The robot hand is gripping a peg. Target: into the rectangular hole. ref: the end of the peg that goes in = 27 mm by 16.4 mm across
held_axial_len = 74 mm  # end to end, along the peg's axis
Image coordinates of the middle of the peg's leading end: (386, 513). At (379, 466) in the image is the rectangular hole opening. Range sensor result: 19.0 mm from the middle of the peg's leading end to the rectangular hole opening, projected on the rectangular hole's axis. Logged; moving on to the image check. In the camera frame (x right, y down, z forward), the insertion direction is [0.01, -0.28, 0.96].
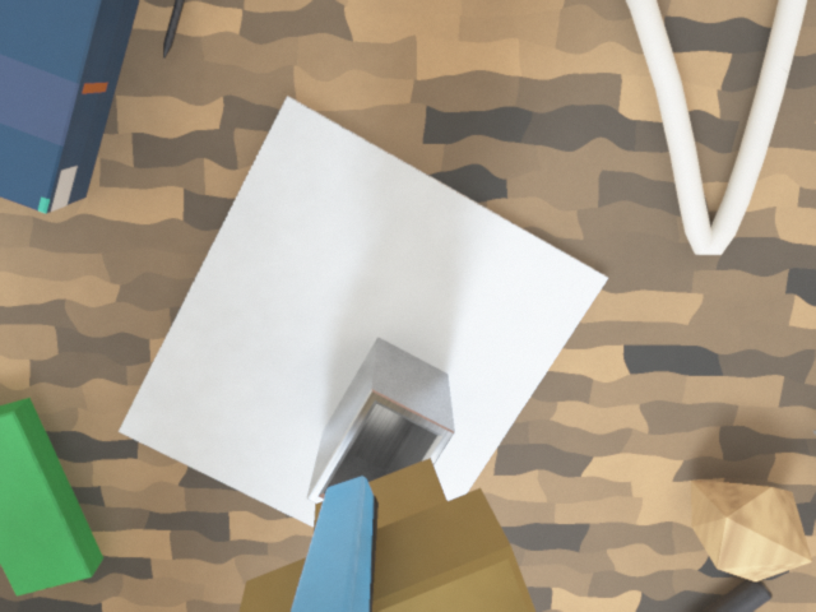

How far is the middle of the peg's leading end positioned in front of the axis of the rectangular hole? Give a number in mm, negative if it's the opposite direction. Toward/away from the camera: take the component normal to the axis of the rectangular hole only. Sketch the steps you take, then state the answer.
Tip at (386, 513), rectangular hole at (379, 466)
Gap along the axis ≈ 19.0 mm
Pushed straight in, it lands at (388, 471)
Its miss has a component of 4.2 px away from the viewer
Scale that way ≈ 3.71 px/mm
Offset = 4.2 / 3.71 = 1.1 mm
Answer: -1.1
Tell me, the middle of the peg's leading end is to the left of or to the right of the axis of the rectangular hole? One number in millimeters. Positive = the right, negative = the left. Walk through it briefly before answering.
Tip at (386, 513), rectangular hole at (379, 466)
Gap along the axis ≈ 19.0 mm
Pushed straight in, it lands at (388, 471)
Its miss has a component of 9.5 px to the right
Scale that way ≈ 4.13 px/mm
Offset = 9.5 / 4.13 = 2.3 mm
Answer: 2.3
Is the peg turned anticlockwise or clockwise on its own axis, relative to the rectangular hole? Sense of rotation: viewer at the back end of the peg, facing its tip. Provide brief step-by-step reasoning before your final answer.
Across its tip, its midline runs from (328, 536) to (443, 491)
Matched to the rectangular hole, that would run from (357, 566) to (416, 460)
So it's rolled about 40° clockwise
Answer: Clockwise
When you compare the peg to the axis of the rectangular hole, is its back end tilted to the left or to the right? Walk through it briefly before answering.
Tip at (386, 513)
30 mm back along its center line: (397, 576)
If it were straight, that would be at (381, 603)
The difference has a component of 13.7 px to the right
At about 5.49 px/mm, that's 13.7 / 5.49 = 2.5 mm
Its back end leans asin(2.5 / 30) = 5° that way, so its tip points to the left
Answer: Right
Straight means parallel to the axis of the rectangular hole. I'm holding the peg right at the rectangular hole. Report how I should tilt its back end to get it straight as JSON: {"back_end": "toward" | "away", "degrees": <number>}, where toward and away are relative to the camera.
{"back_end": "away", "degrees": 10}
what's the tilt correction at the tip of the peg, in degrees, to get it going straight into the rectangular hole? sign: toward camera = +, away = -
+10°
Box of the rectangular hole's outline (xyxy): [322, 405, 437, 524]
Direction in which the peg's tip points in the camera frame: [-0.09, -0.11, 0.99]
